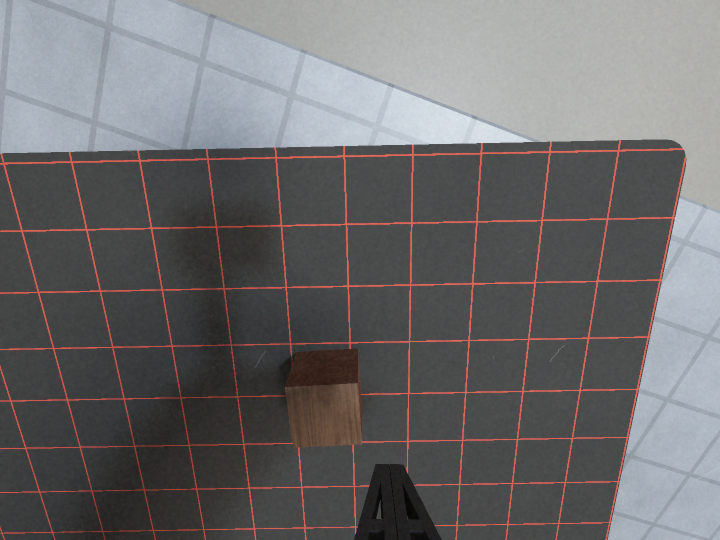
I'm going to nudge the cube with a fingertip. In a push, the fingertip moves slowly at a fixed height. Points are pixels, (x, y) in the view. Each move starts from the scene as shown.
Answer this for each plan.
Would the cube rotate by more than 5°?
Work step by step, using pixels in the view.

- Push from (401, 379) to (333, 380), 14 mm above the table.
Center of mass: (327, 395)
Looking along the push, its line passes 6 mm right of the center of mass.
Pushing on the right turns it counterclockwise.
Answer: Yes.

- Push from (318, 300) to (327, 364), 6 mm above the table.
Center of mass: (327, 395)
Looking along the push, its line passes 1 mm left of the center of mass.
That leaves almost no lever to turn it.
Answer: No.

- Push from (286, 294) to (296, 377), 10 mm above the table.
Center of mass: (327, 395)
Looking along the push, its line passes 19 mm right of the center of mass.
Pushing on the right turns it counterclockwise.
Answer: Yes.
